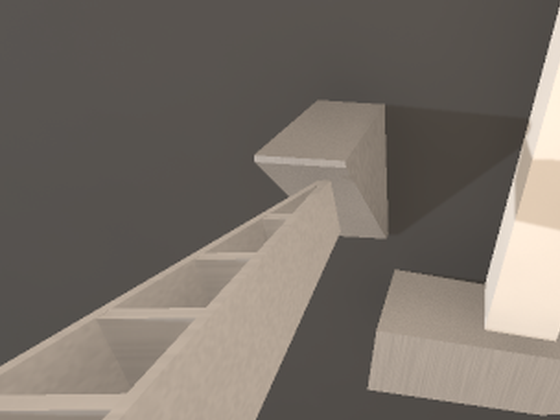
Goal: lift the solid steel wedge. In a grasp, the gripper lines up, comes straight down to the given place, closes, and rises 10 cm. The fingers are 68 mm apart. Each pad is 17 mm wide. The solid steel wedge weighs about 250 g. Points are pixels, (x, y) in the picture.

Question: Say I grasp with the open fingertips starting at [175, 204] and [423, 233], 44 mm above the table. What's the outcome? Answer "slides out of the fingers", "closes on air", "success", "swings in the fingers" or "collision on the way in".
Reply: closes on air
